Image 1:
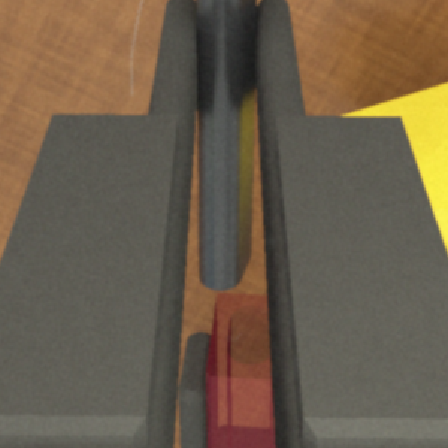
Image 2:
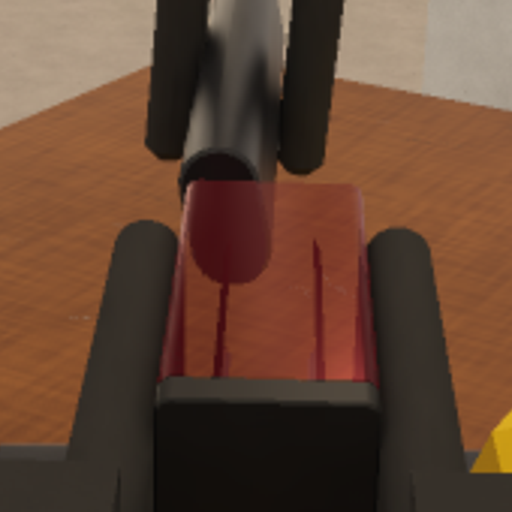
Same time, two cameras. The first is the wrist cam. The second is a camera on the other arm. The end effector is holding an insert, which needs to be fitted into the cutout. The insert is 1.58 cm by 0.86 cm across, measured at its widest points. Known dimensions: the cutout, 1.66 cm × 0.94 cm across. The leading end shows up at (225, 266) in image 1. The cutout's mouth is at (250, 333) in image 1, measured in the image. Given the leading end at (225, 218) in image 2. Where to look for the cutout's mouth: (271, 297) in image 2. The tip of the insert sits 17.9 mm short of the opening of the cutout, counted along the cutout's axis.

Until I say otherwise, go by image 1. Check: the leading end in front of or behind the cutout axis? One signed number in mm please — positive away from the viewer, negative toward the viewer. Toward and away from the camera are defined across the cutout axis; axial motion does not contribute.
0

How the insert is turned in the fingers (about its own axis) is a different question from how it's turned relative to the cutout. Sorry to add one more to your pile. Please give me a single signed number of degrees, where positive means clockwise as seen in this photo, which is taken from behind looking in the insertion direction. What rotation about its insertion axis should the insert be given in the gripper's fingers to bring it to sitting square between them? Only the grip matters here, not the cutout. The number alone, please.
-16

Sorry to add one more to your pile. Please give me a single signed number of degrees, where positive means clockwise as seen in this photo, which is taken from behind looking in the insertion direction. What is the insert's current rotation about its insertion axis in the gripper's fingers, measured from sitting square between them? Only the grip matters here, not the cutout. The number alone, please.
16

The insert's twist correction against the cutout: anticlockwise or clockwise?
The twist correction is anticlockwise.

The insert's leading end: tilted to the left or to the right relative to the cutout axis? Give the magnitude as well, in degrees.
left, 1°
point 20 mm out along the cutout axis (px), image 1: (251, 256)
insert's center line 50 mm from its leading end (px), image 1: (227, 38)
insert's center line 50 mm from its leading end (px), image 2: (242, 77)
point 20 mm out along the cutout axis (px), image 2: (273, 218)
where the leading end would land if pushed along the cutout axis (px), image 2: (218, 289)
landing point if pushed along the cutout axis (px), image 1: (226, 334)

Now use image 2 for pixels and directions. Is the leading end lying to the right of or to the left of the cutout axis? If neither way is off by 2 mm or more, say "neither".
left

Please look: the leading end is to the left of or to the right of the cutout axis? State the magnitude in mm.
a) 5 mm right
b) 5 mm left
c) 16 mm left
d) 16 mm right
b
